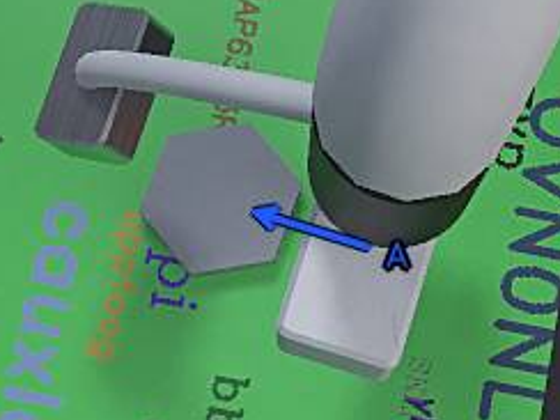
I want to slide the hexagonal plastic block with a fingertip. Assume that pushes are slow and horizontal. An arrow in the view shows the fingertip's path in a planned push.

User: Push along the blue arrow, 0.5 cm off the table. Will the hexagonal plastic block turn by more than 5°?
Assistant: No
